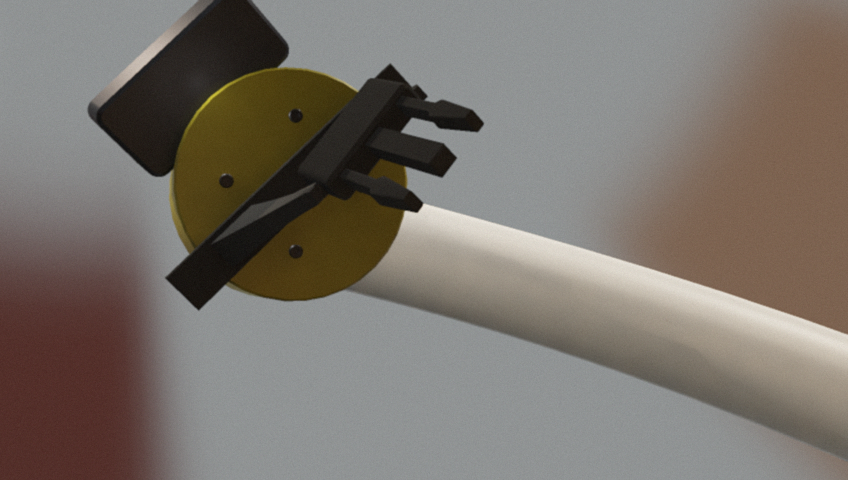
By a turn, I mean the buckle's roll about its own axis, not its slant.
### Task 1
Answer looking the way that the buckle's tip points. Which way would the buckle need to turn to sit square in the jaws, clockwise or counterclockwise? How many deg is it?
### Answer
Counterclockwise, 8 degrees

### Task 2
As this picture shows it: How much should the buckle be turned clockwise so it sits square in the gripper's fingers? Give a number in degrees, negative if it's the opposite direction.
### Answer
8

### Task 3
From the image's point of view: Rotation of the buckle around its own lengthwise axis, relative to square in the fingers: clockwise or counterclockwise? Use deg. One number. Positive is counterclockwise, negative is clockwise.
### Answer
8
